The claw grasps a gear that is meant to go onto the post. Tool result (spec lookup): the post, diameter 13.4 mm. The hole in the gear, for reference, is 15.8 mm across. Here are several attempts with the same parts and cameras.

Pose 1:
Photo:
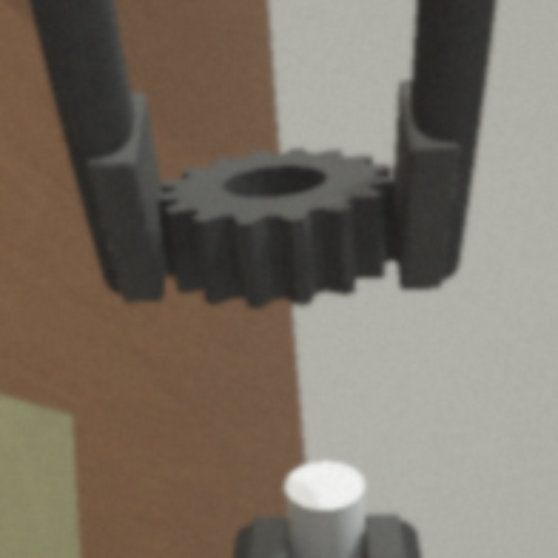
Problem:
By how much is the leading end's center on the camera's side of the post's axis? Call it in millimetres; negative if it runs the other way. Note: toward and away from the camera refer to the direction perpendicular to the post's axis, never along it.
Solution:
-3
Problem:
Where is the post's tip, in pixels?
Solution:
[324, 485]
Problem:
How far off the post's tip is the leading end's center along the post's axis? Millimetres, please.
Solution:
42 mm

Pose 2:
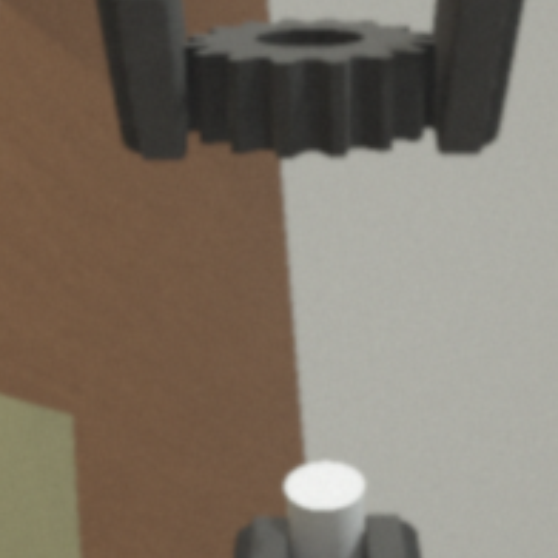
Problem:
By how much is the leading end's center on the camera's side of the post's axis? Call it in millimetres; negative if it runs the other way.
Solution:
-2
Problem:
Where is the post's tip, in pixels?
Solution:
[324, 485]
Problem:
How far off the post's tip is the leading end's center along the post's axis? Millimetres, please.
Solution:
63 mm

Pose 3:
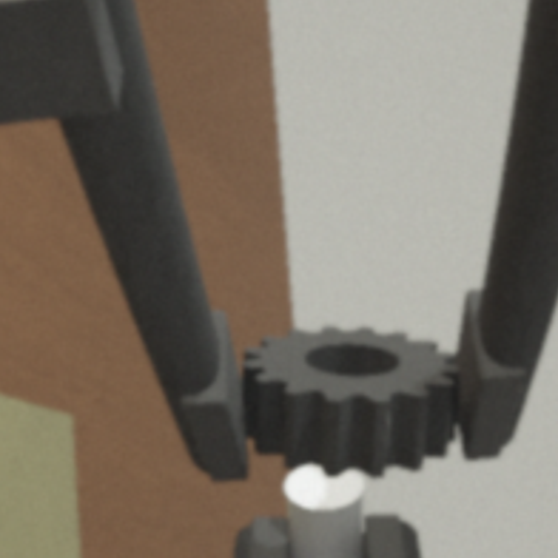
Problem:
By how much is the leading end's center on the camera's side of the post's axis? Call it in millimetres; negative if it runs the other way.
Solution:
0
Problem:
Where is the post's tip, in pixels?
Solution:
[324, 485]
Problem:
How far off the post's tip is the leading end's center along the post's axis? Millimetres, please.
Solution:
12 mm

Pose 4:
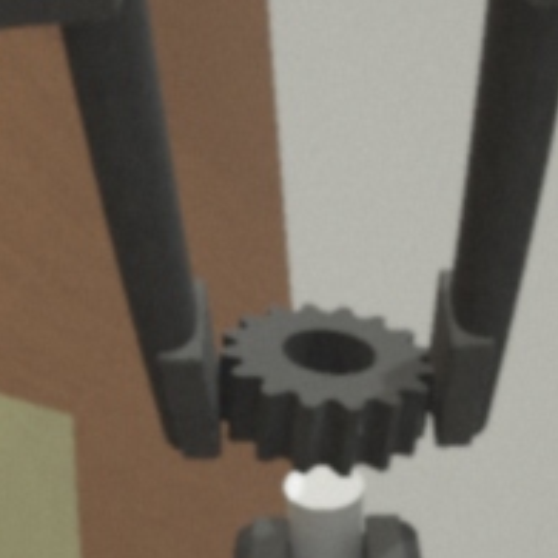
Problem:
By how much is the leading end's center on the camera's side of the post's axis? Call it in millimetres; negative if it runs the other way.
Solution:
-4
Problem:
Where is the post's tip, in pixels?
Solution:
[324, 485]
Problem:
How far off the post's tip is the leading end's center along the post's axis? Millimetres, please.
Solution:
12 mm

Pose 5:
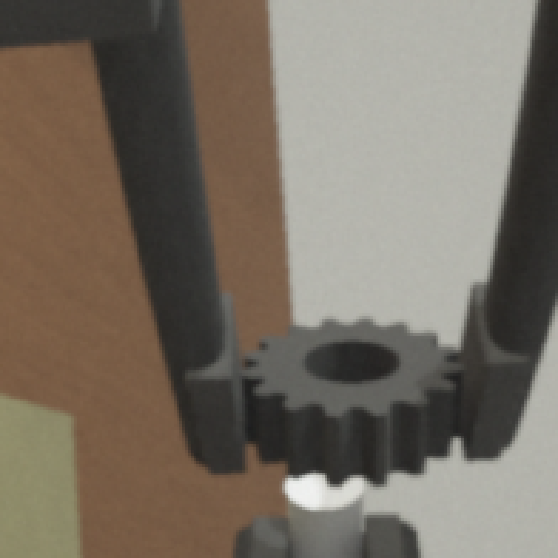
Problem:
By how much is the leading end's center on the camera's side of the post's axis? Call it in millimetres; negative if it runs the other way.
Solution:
0
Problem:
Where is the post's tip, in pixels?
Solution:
[324, 485]
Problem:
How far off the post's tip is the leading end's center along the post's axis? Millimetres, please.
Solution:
12 mm

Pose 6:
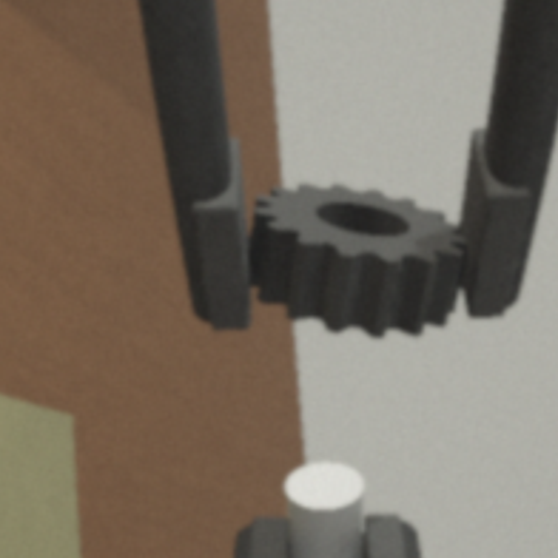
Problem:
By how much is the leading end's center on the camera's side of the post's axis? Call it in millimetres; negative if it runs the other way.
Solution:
-11
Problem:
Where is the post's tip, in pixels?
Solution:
[324, 485]
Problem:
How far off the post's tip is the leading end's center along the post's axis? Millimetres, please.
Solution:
32 mm

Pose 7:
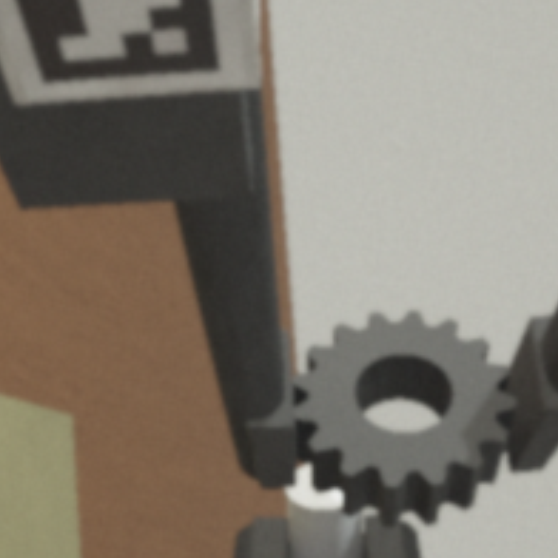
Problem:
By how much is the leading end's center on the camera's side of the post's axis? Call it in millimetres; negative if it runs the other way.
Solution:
-1
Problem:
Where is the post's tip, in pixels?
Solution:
[324, 485]
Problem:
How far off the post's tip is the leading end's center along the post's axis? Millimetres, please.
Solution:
9 mm
